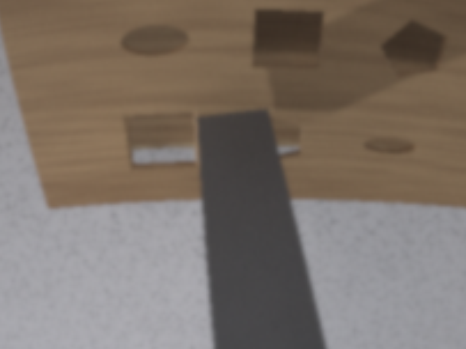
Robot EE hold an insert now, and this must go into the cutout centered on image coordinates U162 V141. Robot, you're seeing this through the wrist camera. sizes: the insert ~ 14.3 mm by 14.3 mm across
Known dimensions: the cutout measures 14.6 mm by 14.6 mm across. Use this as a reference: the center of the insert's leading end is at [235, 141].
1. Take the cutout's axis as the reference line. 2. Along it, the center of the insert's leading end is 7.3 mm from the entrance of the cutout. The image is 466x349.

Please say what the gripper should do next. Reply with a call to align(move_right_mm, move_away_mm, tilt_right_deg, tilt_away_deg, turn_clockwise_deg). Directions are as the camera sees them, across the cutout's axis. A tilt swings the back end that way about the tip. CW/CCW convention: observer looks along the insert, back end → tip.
align(-15.6, 6.1, -4, 5, 6)
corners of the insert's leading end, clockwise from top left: [196, 117], [268, 108], [270, 164], [204, 173]
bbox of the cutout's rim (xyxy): [126, 114, 195, 168]
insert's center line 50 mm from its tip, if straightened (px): [239, 336]
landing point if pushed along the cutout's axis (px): [234, 122]
